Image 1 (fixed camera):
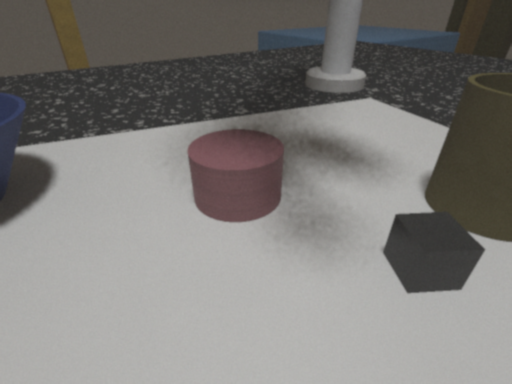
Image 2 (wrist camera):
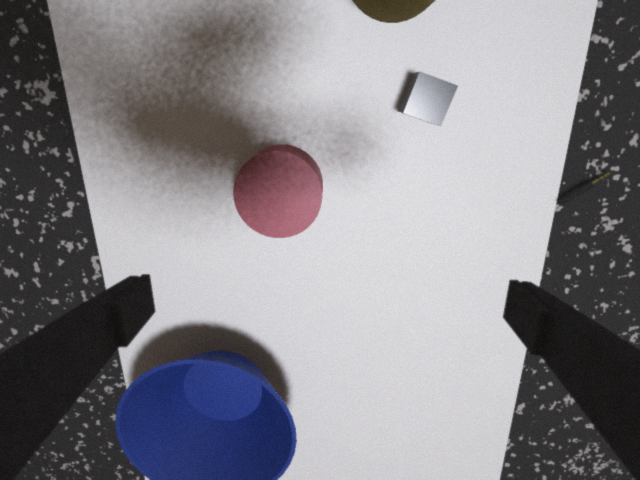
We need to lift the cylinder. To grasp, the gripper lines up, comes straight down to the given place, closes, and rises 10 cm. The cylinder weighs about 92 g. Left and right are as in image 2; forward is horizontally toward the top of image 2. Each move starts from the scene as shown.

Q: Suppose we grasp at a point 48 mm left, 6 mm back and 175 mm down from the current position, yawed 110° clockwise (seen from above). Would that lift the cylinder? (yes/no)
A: yes

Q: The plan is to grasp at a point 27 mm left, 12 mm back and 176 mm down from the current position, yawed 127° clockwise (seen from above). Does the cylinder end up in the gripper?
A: Yes.

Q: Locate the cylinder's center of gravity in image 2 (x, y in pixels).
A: [280, 190]

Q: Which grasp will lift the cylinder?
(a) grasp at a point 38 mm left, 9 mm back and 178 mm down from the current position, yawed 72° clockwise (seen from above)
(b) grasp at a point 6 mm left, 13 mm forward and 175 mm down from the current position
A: (a)

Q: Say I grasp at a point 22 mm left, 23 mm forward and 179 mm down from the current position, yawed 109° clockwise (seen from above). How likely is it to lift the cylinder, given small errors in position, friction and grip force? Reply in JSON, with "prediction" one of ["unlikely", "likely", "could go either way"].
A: {"prediction": "unlikely"}

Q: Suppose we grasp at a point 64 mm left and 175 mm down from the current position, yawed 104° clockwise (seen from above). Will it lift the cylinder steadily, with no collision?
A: No.

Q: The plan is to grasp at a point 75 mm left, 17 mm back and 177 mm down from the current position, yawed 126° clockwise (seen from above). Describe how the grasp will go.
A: A finger catches its edge, and pushes it aside.

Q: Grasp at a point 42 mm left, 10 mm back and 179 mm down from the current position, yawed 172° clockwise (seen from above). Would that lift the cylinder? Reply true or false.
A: true

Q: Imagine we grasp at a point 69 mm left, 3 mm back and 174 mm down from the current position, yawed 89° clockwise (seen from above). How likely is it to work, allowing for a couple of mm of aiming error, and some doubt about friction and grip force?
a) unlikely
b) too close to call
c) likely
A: a

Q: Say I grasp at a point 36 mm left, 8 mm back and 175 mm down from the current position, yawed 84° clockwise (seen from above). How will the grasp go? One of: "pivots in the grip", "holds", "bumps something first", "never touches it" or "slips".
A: holds

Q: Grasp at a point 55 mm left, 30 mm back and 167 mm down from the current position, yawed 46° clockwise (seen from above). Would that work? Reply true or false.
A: false

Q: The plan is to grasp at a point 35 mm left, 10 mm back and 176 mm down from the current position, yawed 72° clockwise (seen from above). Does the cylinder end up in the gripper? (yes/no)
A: yes
